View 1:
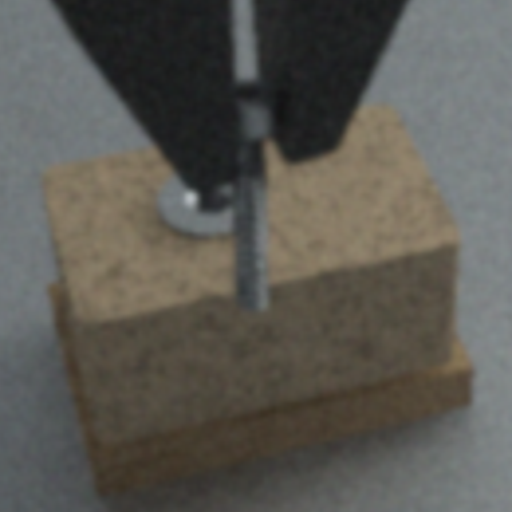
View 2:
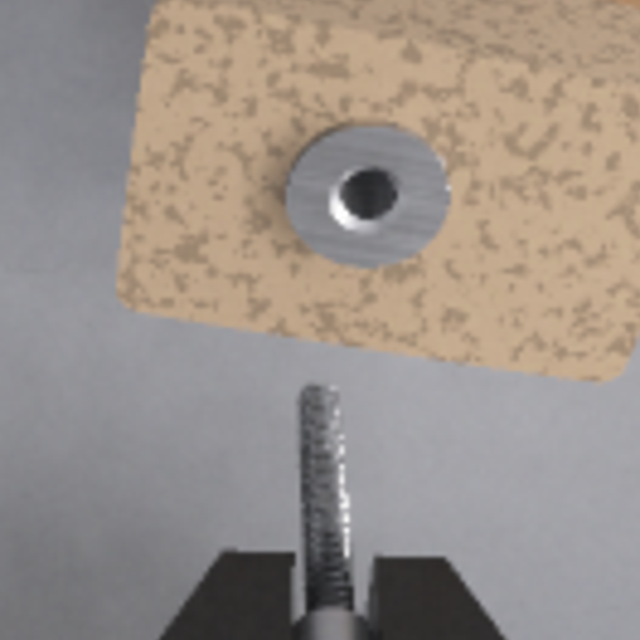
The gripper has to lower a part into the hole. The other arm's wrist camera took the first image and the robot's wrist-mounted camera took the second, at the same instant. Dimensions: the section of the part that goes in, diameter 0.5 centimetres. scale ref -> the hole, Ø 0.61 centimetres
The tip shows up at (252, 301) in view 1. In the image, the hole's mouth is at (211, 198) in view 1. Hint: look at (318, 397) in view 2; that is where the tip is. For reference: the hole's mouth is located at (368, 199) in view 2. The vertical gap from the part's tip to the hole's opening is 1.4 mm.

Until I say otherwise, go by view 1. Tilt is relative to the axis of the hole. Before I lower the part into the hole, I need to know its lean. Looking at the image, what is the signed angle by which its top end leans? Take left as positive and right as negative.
-2°
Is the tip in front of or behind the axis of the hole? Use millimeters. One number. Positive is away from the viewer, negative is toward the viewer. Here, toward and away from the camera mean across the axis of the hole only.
-25.8
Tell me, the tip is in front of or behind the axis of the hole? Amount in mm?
25.8 mm in front
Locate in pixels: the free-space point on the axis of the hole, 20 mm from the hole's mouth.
(203, 98)
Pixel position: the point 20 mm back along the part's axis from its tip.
(249, 198)
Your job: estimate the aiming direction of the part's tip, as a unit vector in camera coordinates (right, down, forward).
[-0.06, 0.75, 0.66]
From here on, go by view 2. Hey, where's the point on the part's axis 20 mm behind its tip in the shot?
(325, 526)
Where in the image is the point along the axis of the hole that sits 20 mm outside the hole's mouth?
(376, 317)
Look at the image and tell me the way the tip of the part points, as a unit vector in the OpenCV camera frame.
[-0.07, -0.54, 0.84]
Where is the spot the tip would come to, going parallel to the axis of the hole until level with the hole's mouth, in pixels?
(318, 389)
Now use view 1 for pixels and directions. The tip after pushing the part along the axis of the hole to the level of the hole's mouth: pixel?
(252, 308)
